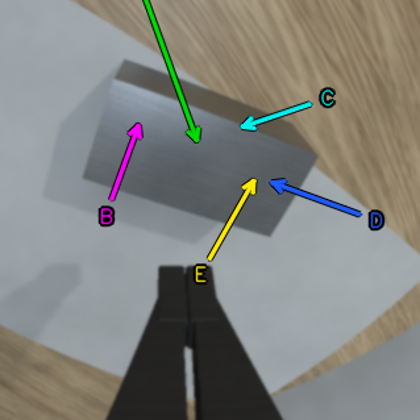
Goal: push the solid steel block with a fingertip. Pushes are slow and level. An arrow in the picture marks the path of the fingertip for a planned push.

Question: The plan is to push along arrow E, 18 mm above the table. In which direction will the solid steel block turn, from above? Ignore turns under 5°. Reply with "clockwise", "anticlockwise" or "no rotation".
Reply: anticlockwise
